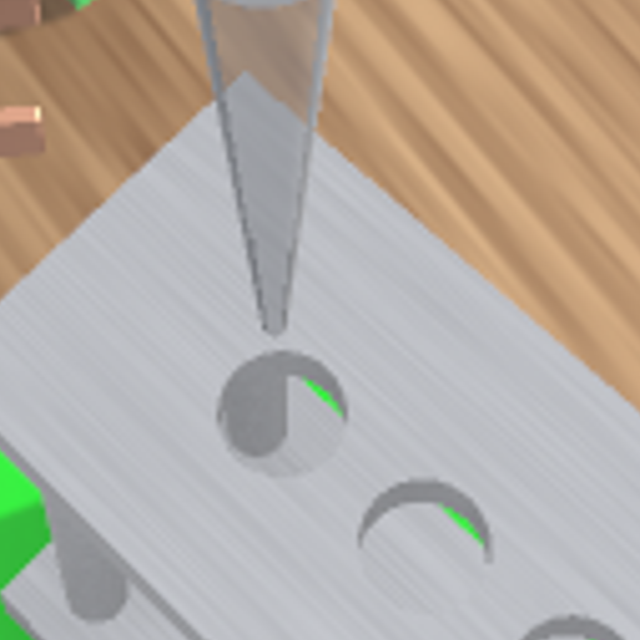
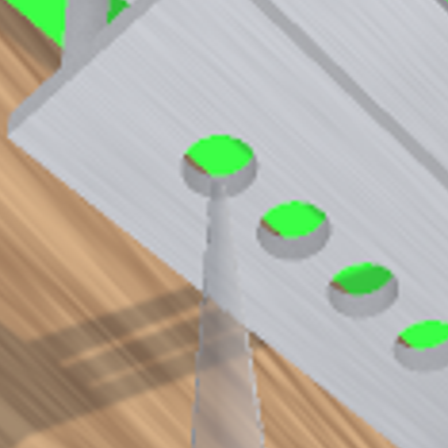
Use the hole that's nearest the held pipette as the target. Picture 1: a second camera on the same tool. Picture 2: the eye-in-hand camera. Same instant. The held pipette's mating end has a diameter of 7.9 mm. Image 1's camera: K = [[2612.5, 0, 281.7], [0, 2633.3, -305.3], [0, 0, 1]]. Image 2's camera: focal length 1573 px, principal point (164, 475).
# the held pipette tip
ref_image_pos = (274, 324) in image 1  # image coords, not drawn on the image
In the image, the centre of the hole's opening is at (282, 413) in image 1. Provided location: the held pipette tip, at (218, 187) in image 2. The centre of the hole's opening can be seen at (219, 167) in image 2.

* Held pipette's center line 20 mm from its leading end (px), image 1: (270, 184)
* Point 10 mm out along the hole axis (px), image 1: (281, 353)
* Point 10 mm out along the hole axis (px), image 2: (221, 225)
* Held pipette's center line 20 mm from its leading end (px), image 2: (222, 315)
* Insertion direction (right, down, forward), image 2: [0.00, -0.73, 0.68]
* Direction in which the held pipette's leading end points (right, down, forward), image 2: [0.00, -0.73, 0.68]
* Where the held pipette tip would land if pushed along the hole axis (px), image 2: (216, 145)
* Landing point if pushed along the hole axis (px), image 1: (275, 370)

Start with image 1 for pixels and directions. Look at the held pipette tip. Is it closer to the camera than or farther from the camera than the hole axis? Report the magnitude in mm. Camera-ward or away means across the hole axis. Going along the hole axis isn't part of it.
2.9 mm farther

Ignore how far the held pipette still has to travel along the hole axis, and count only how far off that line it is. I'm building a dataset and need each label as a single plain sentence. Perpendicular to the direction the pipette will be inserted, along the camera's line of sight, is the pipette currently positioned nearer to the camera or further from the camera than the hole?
It is positioned further from the camera.

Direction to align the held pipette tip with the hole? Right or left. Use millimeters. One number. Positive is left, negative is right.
-0.4

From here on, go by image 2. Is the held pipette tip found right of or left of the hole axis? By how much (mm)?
0.2 mm left

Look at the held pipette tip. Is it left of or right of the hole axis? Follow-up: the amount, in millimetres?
0.2 mm left
